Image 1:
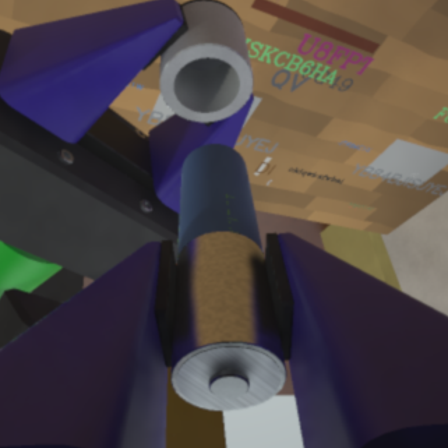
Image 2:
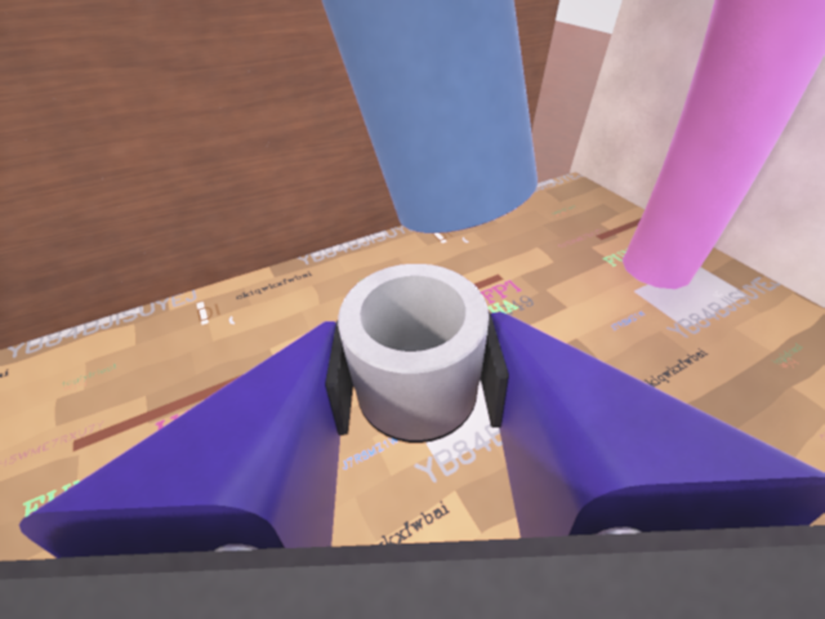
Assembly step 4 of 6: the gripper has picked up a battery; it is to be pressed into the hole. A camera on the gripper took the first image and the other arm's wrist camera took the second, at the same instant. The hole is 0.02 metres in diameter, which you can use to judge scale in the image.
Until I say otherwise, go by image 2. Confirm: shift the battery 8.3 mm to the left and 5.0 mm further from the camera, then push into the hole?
Not yet. Swing the battery's back end 16° to the right and 9° nearer to the camera, pivoting on its leading end. Then make that move, and push it straight in.
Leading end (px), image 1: (214, 172)
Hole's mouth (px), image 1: (206, 86)
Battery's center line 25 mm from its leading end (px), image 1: (218, 226)
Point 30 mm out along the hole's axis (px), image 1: (213, 159)
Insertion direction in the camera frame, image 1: [-0.05, -0.79, 0.61]
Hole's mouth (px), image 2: (412, 310)
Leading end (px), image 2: (465, 200)
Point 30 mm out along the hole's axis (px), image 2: (403, 155)
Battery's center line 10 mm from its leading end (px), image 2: (446, 122)
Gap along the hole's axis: 25.9 mm
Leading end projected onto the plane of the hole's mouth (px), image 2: (457, 330)
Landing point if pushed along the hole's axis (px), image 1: (209, 111)
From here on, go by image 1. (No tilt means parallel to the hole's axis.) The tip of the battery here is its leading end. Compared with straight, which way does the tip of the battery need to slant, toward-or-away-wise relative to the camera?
Toward the camera
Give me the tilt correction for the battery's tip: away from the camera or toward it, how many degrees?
Toward the camera, 18°
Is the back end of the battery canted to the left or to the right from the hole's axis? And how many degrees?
1° left
